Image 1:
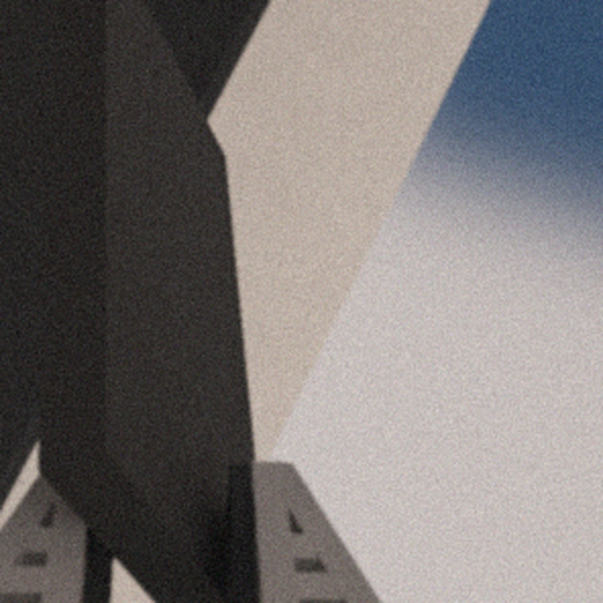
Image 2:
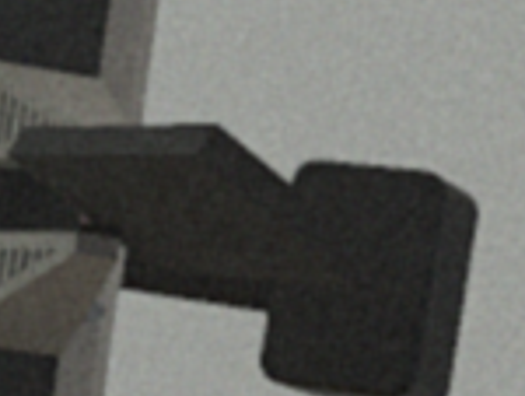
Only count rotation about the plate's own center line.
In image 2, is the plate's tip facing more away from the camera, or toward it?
Toward
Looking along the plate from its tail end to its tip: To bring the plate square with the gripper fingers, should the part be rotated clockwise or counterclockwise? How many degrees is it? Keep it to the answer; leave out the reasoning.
Clockwise, 27°
